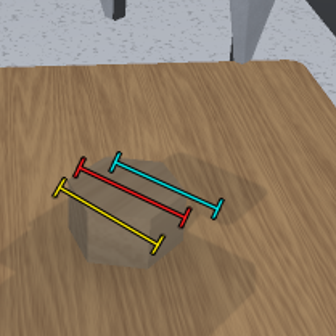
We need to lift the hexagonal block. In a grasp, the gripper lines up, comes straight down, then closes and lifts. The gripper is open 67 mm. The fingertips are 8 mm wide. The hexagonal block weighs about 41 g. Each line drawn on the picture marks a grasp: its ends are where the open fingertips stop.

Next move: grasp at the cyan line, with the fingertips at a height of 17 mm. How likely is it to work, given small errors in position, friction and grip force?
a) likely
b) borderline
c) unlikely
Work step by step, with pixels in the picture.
Open fingertips: (115, 162) and (217, 208)
Way in: clear.
The fingers overlap it by 12 mm from their tips.
They meet a corner or a slope.
That's too steep for friction to hold.
Answer: c
